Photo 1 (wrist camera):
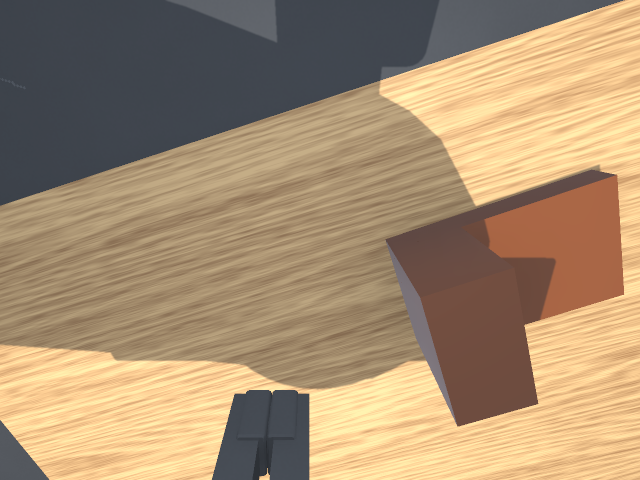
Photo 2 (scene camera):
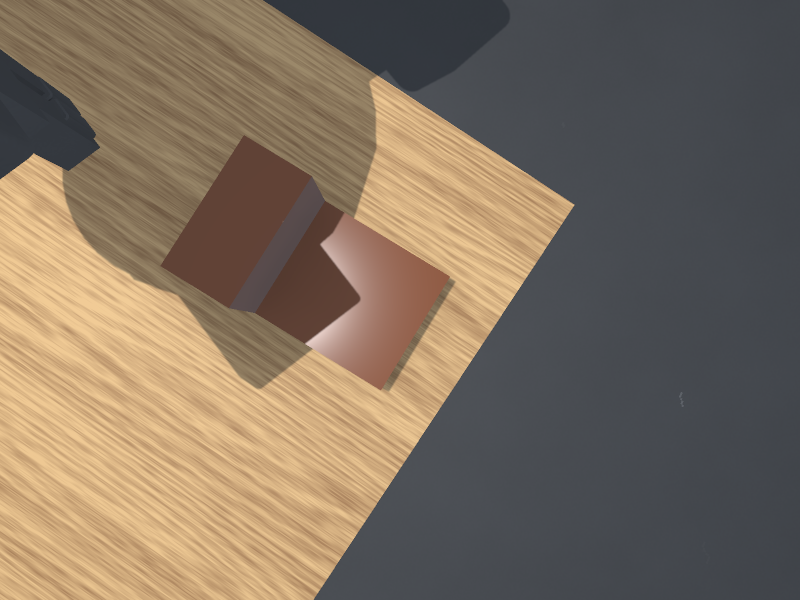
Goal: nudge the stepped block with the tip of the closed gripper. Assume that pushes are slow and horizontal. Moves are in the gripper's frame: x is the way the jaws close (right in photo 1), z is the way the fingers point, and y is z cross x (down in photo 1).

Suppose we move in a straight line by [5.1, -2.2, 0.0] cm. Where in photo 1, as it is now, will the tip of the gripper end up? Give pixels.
[450, 347]

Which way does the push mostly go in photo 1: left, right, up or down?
right

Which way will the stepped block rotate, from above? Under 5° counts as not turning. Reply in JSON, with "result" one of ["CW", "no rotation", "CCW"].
{"result": "no rotation"}

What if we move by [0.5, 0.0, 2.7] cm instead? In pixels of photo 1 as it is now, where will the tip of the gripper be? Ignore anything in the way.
[292, 352]

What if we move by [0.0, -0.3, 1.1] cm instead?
[275, 373]
